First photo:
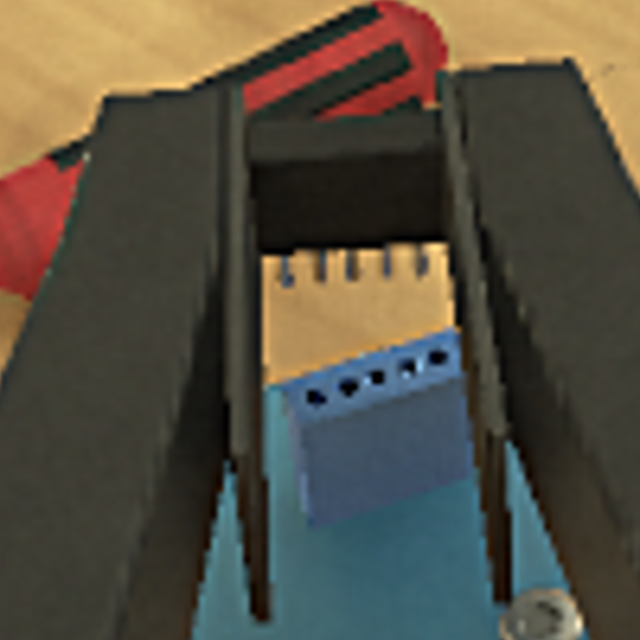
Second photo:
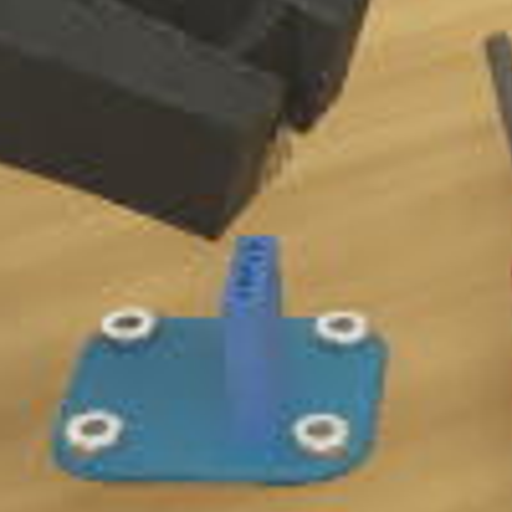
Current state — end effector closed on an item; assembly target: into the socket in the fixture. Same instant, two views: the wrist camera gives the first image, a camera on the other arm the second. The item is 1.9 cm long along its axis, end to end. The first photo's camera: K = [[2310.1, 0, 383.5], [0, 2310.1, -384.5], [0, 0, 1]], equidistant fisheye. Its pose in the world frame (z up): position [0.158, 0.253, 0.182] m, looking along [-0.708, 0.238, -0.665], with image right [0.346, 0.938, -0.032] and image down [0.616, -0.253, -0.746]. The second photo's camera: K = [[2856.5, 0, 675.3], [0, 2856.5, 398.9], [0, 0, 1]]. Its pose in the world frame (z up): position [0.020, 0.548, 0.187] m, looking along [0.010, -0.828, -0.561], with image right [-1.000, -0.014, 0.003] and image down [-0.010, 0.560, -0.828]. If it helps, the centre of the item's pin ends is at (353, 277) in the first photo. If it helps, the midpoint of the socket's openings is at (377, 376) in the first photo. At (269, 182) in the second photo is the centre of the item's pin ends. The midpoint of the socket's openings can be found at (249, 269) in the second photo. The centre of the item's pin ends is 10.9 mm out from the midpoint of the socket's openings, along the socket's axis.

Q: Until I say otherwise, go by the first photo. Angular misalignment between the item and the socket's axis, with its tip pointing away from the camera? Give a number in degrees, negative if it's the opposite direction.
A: 0
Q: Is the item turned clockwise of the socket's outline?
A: Yes.
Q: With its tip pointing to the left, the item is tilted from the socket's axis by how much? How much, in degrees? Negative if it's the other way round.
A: 0
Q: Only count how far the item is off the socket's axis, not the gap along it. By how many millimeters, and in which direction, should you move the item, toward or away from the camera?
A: 3 mm toward the camera
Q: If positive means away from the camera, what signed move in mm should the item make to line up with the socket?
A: -3 mm
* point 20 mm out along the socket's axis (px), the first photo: (368, 241)
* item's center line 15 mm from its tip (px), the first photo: (346, 165)
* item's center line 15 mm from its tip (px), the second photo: (258, 59)
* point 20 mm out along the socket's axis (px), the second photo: (233, 109)
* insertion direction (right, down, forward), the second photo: [0.00, 0.83, 0.56]
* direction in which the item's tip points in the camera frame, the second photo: [0.00, 0.82, 0.57]
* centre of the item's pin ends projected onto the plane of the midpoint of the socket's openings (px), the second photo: (276, 267)
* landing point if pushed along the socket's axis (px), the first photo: (359, 348)
